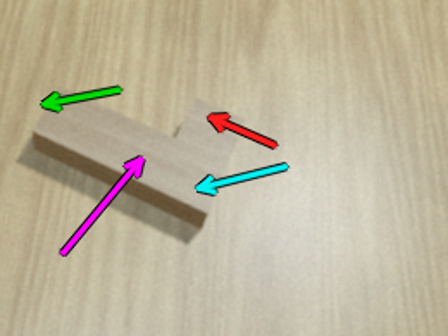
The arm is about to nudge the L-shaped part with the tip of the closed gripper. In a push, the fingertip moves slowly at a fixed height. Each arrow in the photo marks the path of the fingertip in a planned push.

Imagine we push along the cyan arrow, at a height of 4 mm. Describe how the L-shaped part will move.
It slides, and turns clockwise by about 15° (seen from above).
